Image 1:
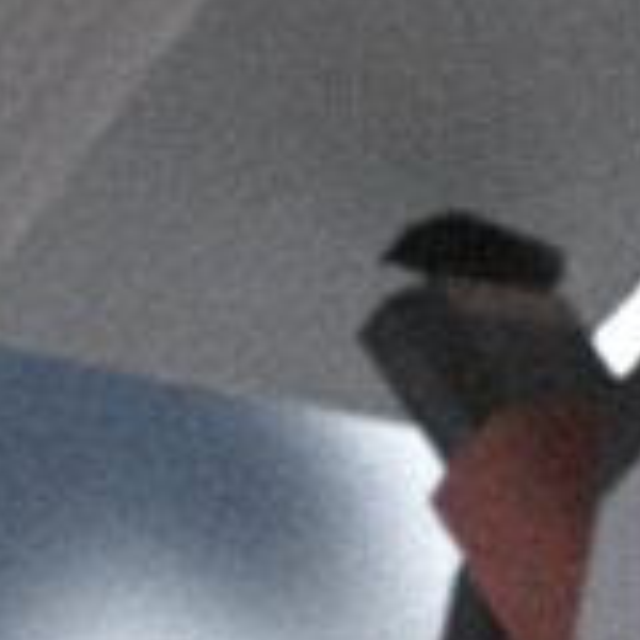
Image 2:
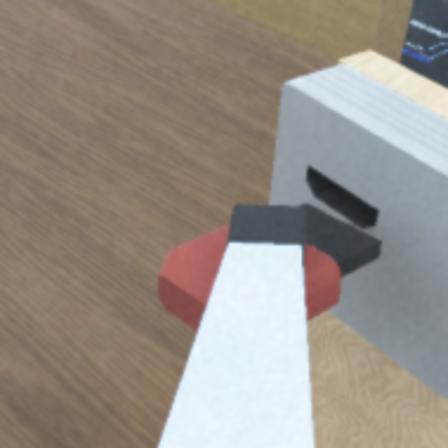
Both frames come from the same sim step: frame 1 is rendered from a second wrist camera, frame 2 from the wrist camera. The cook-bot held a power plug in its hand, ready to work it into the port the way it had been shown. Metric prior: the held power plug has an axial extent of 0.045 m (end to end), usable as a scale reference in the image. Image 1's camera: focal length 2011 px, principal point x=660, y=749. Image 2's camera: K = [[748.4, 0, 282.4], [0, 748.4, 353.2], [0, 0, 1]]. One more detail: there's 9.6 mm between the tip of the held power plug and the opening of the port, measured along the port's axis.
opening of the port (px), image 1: x=486, y=259
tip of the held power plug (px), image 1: x=476, y=314
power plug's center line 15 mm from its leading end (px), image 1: x=567, y=448
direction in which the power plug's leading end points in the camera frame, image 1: [-0.52, -0.80, 0.30]
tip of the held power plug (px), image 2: x=342, y=234
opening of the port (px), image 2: x=340, y=199
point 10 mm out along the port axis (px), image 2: x=311, y=212
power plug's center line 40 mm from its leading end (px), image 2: x=208, y=300
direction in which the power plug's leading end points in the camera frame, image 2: [0.73, -0.42, 0.54]
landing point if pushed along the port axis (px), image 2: x=369, y=220
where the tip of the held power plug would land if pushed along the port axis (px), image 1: x=420, y=232

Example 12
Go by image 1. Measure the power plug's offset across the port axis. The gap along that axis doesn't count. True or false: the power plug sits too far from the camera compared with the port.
False

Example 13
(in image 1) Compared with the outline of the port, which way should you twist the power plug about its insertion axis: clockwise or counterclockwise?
Twist it clockwise.

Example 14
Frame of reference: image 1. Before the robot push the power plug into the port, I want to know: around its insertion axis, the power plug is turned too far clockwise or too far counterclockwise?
Too far counterclockwise

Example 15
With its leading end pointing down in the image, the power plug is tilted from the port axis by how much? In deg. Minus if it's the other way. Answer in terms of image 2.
0

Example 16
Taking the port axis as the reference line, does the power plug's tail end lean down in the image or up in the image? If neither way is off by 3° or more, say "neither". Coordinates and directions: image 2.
neither
